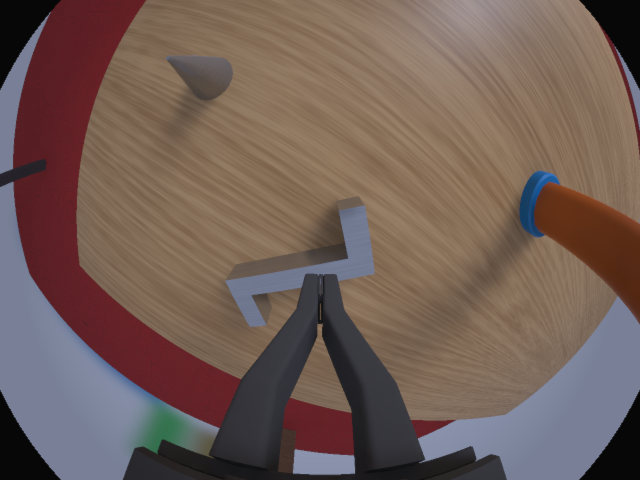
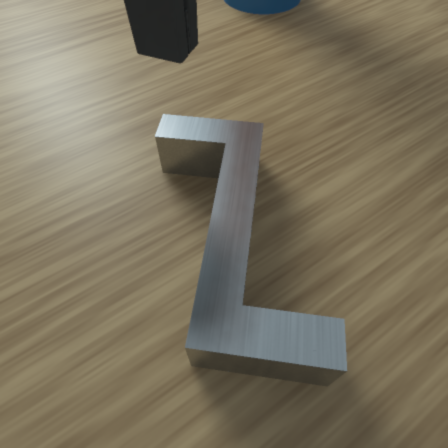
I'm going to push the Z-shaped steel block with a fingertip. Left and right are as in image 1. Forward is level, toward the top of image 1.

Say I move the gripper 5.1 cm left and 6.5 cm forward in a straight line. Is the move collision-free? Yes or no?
Yes
